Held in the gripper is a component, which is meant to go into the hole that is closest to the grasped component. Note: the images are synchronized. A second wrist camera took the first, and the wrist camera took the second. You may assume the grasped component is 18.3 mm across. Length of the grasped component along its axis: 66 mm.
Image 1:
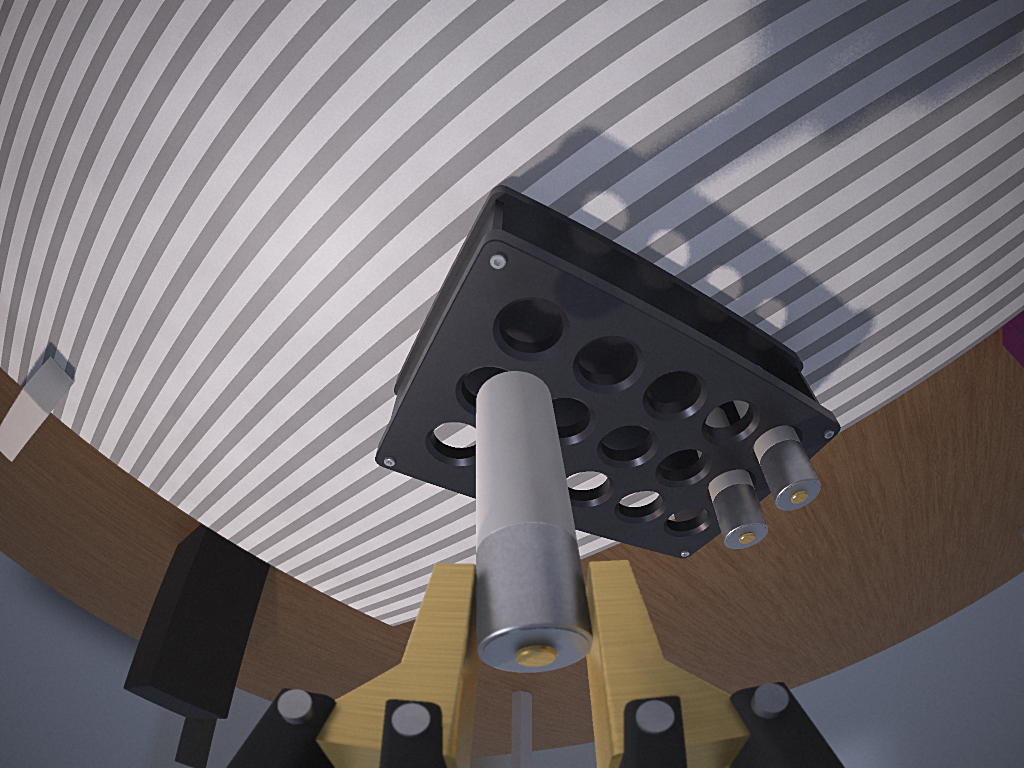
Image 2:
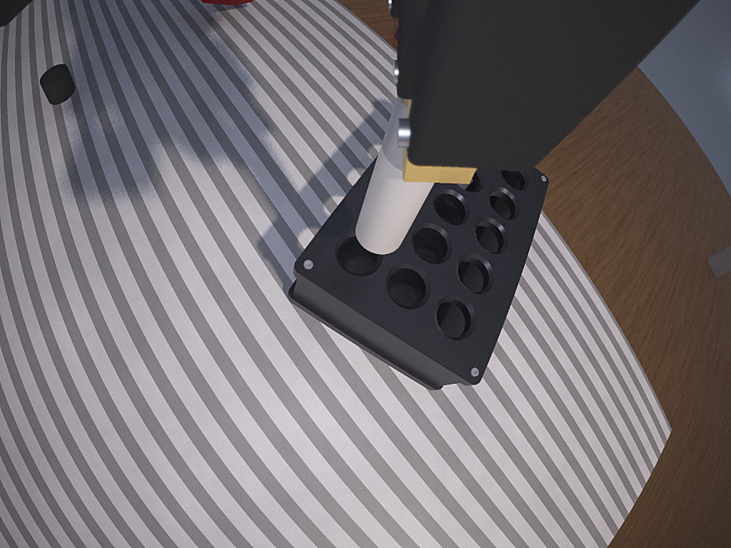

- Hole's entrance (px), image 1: [531, 330]
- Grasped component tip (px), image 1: [513, 401]
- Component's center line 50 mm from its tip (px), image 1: [529, 575]
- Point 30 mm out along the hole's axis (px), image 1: [533, 399]
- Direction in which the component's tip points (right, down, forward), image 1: [-0.05, -0.57, 0.82]
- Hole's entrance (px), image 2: [359, 253]
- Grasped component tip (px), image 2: [379, 233]
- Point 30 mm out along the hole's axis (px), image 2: [378, 222]
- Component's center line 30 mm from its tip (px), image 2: [399, 185]
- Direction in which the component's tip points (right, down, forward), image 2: [-0.18, 0.41, 0.89]
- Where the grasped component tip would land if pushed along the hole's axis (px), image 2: [359, 262]
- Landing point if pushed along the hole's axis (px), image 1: [514, 331]
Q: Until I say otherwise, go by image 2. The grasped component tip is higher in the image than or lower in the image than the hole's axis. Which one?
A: Lower
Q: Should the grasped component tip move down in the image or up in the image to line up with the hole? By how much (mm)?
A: Up, 5 mm
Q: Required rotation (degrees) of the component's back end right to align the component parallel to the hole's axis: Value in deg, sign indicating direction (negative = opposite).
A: 5
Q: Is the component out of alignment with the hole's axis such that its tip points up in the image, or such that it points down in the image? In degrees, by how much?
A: Down, 4°
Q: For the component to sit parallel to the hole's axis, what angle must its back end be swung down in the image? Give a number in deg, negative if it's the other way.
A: 4
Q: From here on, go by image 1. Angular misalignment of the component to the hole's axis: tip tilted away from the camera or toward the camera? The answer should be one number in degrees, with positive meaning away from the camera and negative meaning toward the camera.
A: 5
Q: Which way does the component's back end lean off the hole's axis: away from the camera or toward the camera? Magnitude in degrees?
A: Toward, 5°
